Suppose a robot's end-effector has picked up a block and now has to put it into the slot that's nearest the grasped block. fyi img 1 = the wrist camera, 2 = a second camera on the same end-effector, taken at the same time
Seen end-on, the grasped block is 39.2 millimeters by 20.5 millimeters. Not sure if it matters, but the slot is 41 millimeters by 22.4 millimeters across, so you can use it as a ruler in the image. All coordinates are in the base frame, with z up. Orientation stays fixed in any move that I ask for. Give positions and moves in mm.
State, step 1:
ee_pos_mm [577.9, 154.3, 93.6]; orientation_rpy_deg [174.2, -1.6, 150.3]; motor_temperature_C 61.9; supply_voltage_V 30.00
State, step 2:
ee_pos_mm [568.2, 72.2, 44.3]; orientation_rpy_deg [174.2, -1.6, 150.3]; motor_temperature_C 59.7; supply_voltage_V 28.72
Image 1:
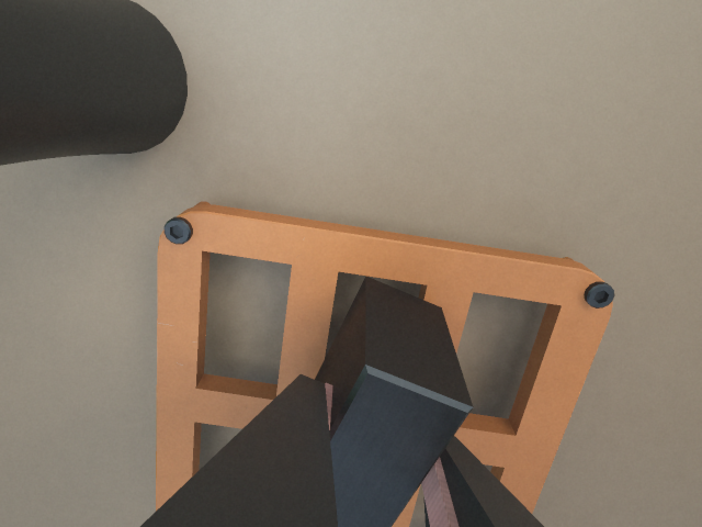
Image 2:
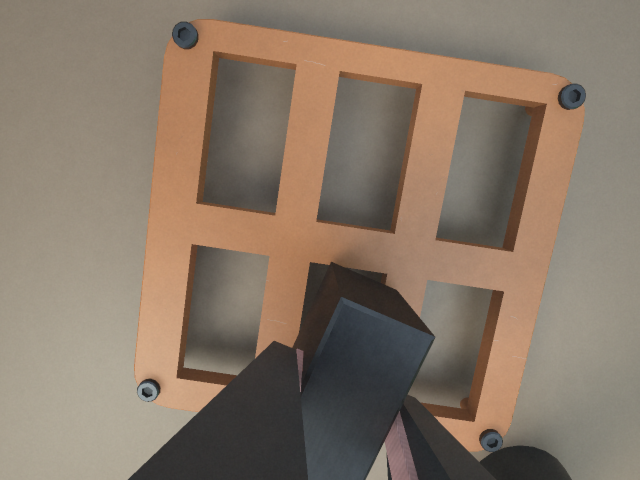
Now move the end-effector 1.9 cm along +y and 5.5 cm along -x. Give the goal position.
[513.2, 91.2, 44.3]

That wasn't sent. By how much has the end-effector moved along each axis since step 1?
[-9.7, -82.1, -49.3]
